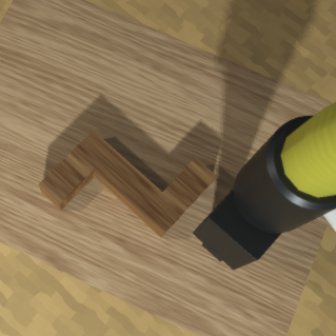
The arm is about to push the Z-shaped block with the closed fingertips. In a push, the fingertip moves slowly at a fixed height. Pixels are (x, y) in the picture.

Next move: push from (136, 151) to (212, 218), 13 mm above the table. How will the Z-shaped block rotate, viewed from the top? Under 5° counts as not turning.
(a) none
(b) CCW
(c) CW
c
